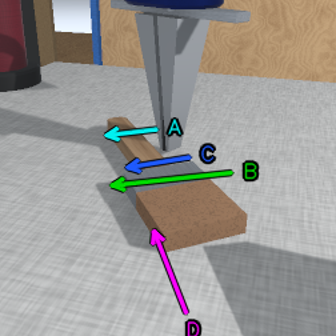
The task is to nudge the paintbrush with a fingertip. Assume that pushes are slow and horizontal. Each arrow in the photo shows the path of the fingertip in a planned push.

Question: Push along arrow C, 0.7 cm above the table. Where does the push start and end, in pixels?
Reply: From (189, 157) to (127, 167)

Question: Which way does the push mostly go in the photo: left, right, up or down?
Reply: left

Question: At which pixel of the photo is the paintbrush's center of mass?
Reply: (159, 176)

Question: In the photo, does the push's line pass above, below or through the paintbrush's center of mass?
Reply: Above it

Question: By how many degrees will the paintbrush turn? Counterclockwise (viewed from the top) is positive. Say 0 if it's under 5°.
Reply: 24
